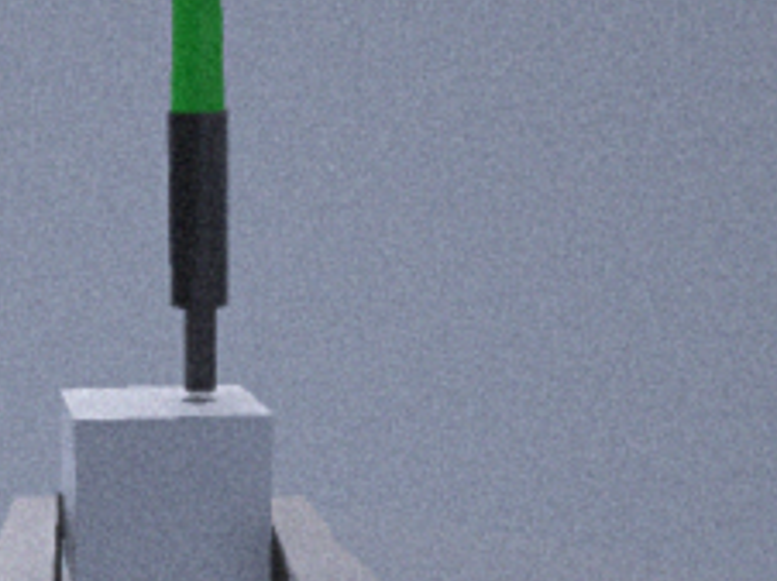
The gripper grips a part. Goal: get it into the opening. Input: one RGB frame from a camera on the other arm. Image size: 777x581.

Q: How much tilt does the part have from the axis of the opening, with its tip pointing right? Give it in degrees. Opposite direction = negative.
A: 1
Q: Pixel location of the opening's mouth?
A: (197, 399)
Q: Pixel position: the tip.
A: (200, 389)
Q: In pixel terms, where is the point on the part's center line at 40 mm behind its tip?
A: (197, 59)
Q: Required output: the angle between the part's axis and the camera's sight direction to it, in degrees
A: 75°
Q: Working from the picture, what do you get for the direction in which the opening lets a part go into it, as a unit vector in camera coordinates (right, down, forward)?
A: [0.01, 0.98, 0.21]
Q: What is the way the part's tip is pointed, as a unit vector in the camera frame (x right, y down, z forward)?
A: [0.03, 0.96, 0.28]
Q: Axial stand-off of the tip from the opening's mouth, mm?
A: 1.0 mm
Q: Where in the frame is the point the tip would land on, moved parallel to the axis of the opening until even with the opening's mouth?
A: (200, 397)
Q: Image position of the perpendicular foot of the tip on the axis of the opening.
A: (197, 392)
